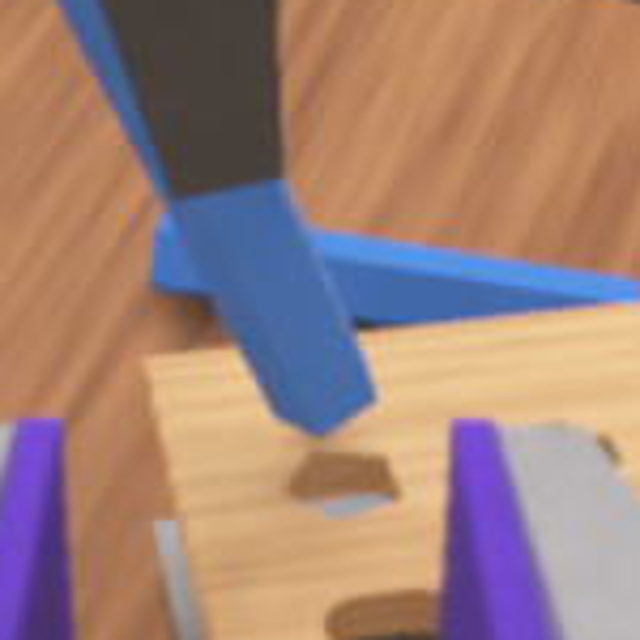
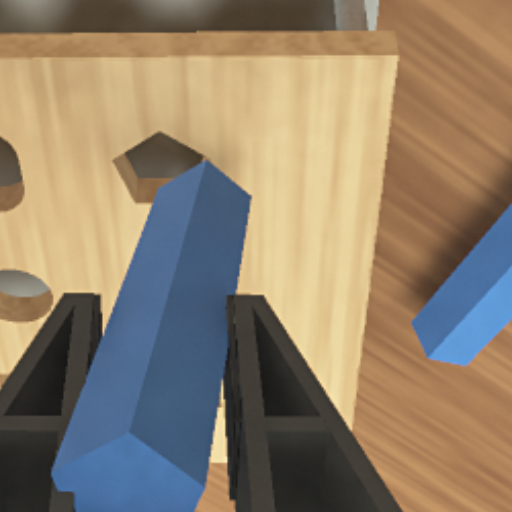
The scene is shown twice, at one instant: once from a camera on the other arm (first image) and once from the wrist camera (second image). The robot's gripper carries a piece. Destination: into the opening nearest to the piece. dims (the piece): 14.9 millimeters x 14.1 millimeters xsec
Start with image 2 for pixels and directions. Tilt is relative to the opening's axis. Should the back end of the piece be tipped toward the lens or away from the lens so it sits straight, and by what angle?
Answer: Away from the lens, 21°
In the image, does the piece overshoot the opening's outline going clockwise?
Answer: Yes.
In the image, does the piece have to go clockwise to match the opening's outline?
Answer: No.
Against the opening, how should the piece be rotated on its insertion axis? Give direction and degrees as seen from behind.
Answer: Anticlockwise 3°
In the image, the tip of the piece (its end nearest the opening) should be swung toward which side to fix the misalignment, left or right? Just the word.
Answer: left
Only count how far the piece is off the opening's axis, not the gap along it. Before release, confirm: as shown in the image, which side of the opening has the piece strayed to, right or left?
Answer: Right
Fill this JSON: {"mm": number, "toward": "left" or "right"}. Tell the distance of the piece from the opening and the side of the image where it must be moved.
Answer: {"mm": 7.0, "toward": "left"}
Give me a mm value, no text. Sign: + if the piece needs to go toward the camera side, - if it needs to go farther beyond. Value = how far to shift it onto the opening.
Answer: -1.1
